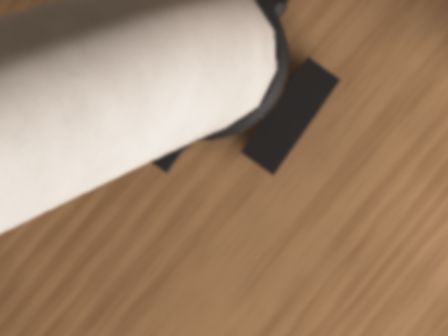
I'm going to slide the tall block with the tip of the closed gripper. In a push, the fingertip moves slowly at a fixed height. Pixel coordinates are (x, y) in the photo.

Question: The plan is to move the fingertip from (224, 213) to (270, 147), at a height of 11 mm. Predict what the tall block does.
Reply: It slides along with almost no turn.
